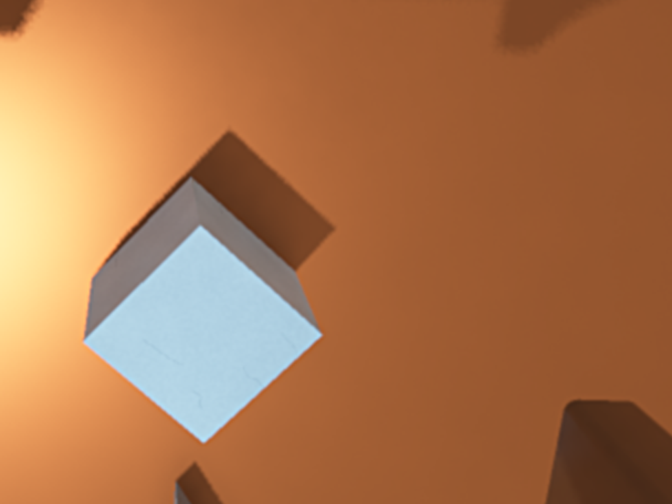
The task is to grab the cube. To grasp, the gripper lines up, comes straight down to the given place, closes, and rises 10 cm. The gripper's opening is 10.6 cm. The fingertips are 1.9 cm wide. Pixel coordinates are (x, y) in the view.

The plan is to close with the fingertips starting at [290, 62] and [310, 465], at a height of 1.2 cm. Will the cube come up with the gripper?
No.
